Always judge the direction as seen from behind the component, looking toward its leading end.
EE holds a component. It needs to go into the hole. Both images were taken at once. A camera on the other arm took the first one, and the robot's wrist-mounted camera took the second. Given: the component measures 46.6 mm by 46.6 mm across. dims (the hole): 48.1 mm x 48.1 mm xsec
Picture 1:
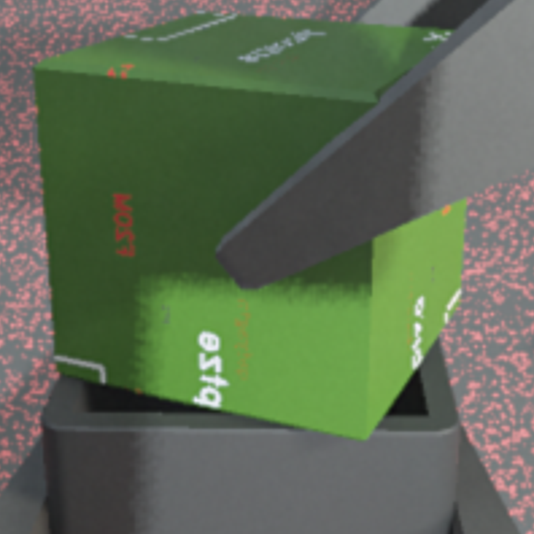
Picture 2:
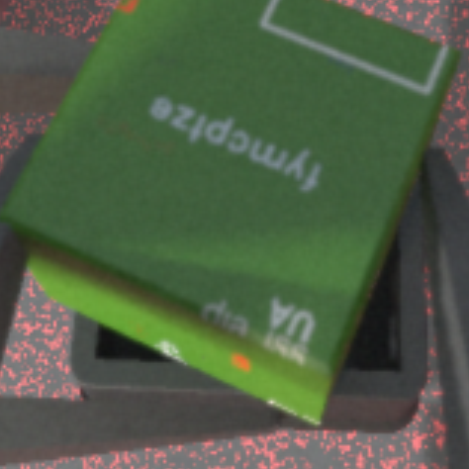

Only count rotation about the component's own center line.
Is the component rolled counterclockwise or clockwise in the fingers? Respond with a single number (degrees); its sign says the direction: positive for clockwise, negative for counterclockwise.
+22
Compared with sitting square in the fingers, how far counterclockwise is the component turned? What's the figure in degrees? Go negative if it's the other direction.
-22
